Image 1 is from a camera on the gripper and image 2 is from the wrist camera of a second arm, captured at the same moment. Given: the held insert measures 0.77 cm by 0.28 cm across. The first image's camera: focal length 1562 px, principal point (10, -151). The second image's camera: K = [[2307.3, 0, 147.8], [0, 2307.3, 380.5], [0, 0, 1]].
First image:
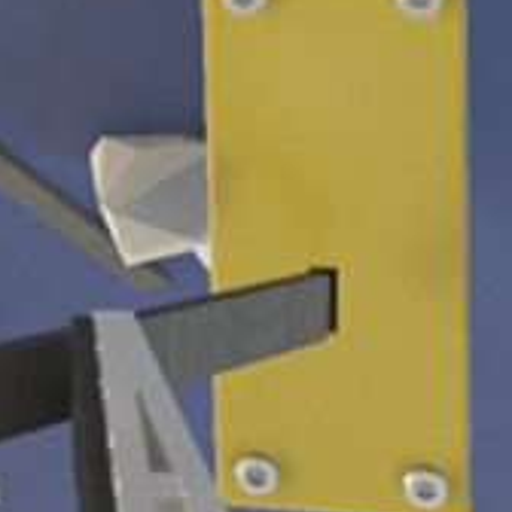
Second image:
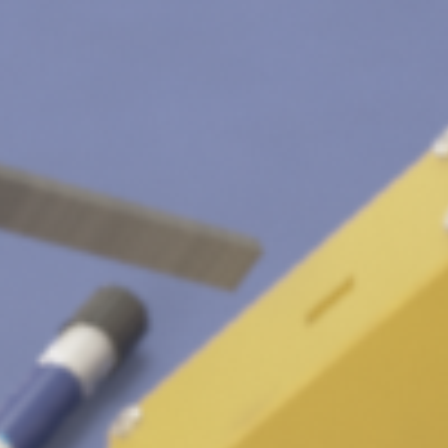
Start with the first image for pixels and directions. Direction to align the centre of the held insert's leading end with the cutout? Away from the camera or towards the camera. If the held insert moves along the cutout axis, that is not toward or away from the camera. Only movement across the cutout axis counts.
away
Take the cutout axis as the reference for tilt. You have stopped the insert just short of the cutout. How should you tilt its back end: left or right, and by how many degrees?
Right, 25.4°
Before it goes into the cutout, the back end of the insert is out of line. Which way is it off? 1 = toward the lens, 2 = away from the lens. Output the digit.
1
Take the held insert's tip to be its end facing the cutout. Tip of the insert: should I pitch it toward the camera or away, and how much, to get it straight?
Toward, 11.2°
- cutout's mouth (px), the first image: (322, 299)
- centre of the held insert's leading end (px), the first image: (317, 305)
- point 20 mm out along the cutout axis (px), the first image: (316, 368)
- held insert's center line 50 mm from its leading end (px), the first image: (79, 370)
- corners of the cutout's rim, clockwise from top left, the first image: (306, 266), (337, 267), (338, 333), (308, 332)
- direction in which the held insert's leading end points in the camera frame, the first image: [0.61, 0.11, 0.79]
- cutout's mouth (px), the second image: (329, 300)
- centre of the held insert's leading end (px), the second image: (246, 265)
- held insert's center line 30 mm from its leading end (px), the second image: (59, 213)
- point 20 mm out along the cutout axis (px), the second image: (224, 206)
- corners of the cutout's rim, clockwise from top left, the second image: (306, 313), (353, 273), (354, 287), (306, 327)
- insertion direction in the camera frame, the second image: [0.72, 0.61, 0.33]
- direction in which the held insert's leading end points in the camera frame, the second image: [0.81, 0.19, 0.55]
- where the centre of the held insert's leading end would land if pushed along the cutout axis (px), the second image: (307, 320)
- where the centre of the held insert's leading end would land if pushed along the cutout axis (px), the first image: (321, 268)
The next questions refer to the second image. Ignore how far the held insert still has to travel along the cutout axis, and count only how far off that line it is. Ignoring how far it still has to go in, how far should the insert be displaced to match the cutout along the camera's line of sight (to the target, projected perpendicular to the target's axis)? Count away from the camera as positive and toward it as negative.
-1.4 mm
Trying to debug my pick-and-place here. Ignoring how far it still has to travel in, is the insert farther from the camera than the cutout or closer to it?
Farther
